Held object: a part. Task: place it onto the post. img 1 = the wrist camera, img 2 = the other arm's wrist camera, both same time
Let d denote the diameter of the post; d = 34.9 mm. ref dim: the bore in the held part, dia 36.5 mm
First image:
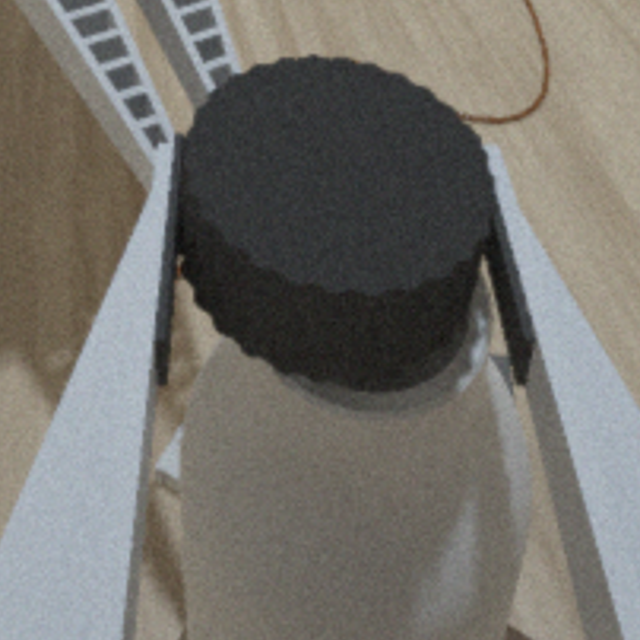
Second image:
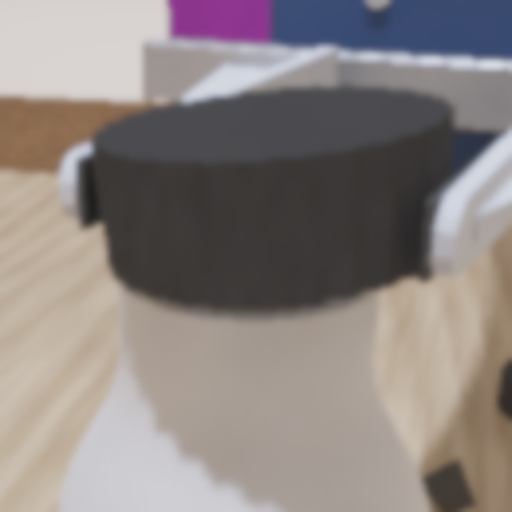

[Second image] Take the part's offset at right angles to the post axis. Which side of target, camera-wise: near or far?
Near.
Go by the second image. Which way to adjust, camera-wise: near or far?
Far.
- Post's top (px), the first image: [366, 290]
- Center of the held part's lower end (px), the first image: [325, 241]
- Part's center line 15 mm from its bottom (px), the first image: [338, 161]
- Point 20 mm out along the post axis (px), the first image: [375, 188]
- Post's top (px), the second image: [248, 267]
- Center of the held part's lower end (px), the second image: [276, 247]
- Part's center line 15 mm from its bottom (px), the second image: [269, 124]
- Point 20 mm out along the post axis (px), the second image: [252, 110]
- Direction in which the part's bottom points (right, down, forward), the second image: [0.09, 0.88, 0.46]
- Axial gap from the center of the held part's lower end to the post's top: 0.47 cm
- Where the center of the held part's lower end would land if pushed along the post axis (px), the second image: [275, 283]
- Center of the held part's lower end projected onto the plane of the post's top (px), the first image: [324, 263]
